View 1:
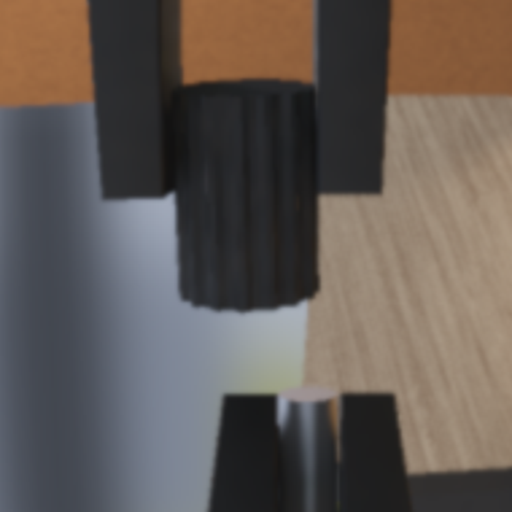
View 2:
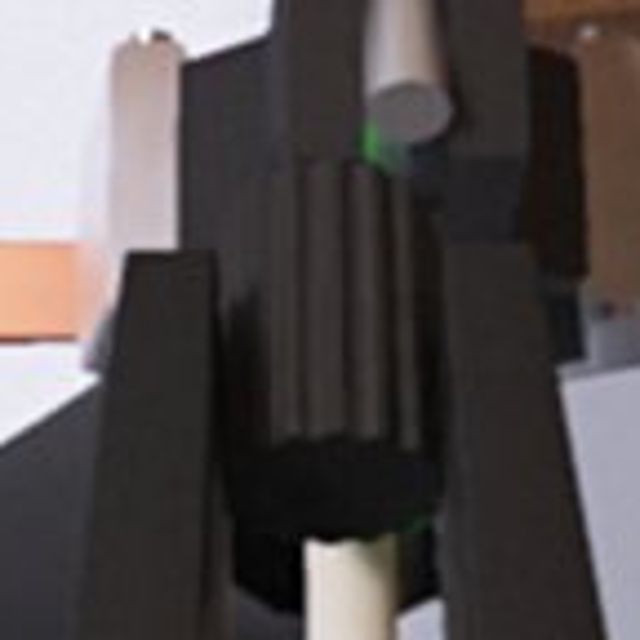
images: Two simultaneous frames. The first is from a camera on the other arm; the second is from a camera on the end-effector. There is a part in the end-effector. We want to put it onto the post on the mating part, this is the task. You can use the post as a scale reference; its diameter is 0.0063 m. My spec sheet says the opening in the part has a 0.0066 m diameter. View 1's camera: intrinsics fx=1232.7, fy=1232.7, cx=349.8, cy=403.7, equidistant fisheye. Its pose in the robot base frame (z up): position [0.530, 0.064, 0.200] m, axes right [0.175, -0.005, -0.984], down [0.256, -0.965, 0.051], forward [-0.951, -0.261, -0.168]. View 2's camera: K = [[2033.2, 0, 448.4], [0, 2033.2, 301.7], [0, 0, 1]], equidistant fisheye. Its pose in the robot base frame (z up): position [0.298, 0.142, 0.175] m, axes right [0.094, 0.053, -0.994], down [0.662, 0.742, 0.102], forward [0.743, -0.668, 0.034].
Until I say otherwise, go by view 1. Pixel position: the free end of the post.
[307, 393]

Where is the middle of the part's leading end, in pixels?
[249, 291]

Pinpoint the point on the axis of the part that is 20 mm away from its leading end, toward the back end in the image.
[244, 105]

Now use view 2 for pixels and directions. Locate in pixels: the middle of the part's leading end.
[329, 224]

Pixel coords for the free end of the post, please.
[408, 112]

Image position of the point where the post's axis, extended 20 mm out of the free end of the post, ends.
[419, 310]

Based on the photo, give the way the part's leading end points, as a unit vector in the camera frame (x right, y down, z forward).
[-0.04, -0.82, 0.58]

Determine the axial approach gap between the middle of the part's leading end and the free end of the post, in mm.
11.4 mm

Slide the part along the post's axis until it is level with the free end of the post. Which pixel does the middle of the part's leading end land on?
[327, 115]

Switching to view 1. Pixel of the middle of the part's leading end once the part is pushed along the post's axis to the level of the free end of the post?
[251, 395]

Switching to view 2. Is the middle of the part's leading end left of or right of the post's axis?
left

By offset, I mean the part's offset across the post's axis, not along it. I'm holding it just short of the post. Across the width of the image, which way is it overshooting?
To the left.

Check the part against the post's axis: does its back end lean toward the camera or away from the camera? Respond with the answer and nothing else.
away

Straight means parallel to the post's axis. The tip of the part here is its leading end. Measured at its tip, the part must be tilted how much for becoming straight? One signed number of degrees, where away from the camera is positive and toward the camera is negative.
+7°

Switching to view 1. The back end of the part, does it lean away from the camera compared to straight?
No

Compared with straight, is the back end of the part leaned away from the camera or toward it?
Toward the camera
